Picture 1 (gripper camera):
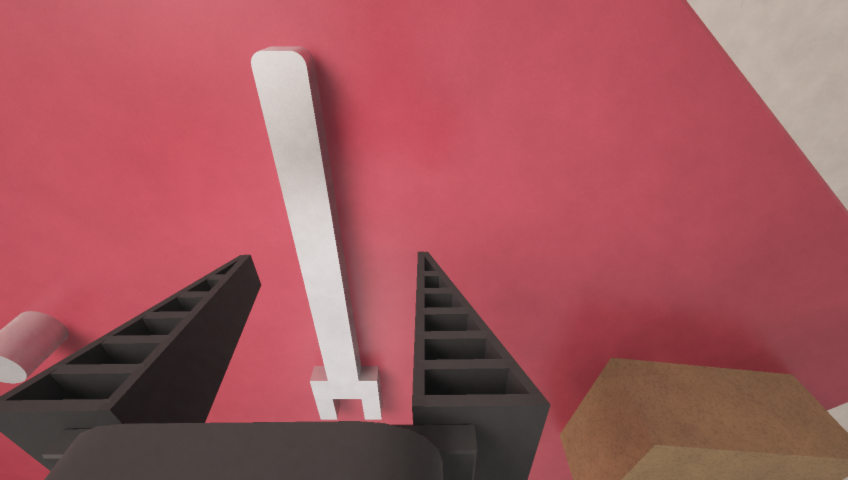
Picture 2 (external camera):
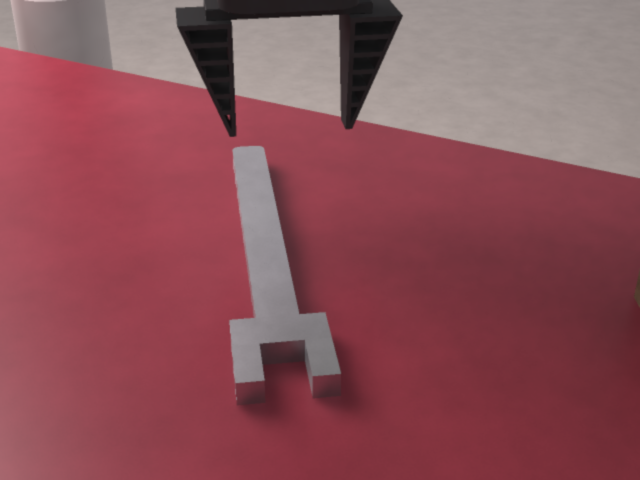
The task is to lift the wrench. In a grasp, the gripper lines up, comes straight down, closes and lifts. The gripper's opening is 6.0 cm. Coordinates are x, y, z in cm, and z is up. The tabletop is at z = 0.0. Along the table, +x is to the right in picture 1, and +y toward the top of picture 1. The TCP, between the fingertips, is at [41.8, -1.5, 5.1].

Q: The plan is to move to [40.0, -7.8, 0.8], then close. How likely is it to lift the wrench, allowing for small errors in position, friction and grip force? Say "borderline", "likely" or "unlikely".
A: likely

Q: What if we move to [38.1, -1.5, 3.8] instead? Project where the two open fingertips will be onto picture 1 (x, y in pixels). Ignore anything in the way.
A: [176, 249] and [326, 246]

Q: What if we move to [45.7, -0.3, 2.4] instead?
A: [369, 207] and [515, 204]

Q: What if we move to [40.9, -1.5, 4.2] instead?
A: [241, 256] and [395, 253]
